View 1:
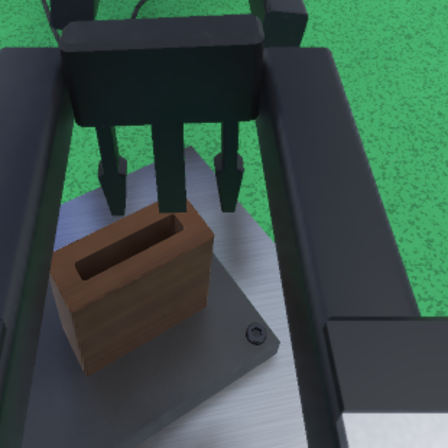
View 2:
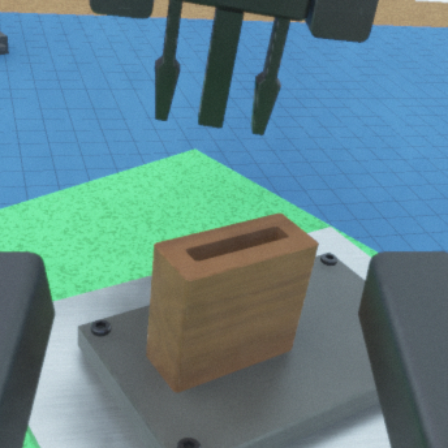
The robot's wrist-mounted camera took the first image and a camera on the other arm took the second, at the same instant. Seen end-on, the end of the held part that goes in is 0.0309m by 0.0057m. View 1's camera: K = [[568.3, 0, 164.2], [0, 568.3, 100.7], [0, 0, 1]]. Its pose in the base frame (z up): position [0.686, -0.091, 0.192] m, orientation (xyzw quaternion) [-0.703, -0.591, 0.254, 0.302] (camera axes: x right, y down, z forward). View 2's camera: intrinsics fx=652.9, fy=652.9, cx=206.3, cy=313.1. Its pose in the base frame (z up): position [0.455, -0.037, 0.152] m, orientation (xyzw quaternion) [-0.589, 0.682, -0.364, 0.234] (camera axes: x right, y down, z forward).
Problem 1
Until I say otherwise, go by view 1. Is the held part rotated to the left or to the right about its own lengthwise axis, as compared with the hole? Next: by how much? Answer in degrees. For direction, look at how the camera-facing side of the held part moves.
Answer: 31 degrees left
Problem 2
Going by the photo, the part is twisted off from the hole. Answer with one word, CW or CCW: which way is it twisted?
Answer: CW
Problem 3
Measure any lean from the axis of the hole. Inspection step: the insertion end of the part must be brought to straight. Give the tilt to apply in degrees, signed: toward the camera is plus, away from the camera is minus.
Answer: -2°
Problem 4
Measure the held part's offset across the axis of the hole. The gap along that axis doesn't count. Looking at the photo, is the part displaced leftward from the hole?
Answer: No
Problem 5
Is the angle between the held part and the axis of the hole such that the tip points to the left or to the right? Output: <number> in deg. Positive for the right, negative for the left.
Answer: 3
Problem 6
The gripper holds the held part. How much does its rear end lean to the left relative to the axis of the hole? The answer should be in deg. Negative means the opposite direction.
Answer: 3
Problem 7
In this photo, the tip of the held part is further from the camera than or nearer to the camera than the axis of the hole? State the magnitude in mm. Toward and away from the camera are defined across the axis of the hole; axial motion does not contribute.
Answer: 8.6 mm nearer
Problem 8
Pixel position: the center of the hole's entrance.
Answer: (130, 245)
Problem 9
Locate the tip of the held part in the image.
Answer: (172, 204)
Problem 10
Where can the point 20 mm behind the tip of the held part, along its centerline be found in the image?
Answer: (168, 142)
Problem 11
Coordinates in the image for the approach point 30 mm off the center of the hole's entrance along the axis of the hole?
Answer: (125, 176)
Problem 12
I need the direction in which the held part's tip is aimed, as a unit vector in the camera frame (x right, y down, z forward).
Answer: [0.05, 0.75, 0.66]
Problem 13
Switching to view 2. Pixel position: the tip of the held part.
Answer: (209, 122)
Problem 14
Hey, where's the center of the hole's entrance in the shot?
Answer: (238, 243)
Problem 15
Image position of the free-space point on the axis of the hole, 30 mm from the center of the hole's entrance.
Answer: (255, 140)
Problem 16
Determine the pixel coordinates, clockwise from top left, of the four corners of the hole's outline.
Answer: (183, 249), (277, 225), (290, 236), (196, 262)
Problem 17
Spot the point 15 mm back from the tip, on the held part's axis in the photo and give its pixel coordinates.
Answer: (220, 64)
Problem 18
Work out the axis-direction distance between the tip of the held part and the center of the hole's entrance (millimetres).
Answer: 30.0
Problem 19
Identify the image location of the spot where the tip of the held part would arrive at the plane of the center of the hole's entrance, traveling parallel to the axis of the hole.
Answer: (197, 224)
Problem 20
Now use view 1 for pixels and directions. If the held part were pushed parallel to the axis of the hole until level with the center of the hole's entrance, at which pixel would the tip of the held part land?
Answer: (171, 272)
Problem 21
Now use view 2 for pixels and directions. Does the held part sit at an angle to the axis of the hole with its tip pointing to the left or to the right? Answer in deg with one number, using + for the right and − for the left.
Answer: -3
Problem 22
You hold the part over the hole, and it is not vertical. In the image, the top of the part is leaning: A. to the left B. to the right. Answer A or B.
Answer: B
